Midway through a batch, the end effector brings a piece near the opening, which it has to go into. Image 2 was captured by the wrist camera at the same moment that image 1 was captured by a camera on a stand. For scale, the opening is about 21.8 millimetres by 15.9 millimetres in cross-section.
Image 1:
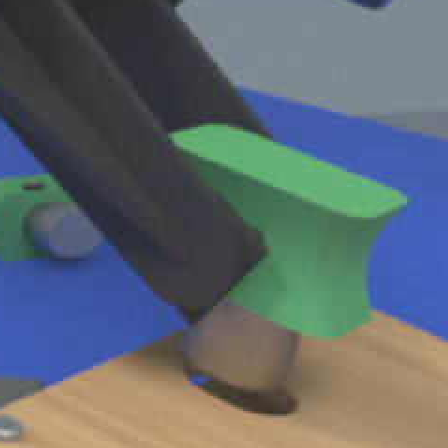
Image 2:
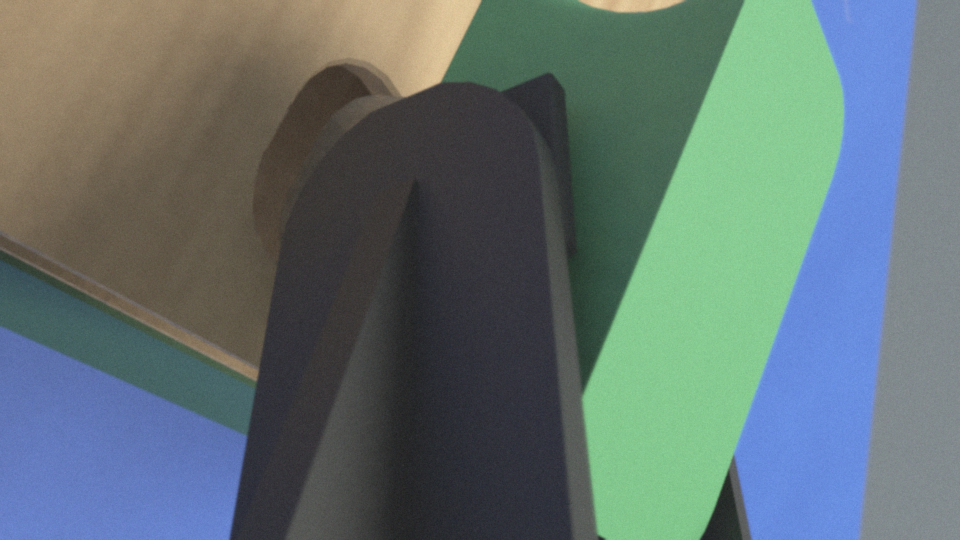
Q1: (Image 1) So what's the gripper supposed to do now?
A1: Shift the piece 2.5 mm to the right. Then push it straight in.
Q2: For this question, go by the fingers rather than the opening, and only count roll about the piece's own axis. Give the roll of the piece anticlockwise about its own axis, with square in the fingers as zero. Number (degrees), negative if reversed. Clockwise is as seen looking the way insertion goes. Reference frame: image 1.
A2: 0
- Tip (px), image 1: (232, 365)
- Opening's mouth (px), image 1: (241, 386)
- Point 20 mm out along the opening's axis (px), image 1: (268, 288)
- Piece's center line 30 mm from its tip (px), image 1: (273, 215)
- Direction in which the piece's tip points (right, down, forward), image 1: [-0.21, 0.91, 0.37]
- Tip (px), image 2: (352, 200)
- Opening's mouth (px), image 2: (337, 171)
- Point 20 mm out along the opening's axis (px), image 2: (493, 194)
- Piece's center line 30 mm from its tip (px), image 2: (619, 248)
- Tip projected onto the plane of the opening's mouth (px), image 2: (330, 196)
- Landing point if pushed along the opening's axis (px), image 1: (228, 381)
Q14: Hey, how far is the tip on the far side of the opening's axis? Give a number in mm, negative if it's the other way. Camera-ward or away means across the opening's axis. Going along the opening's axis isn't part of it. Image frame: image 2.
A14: -0.4
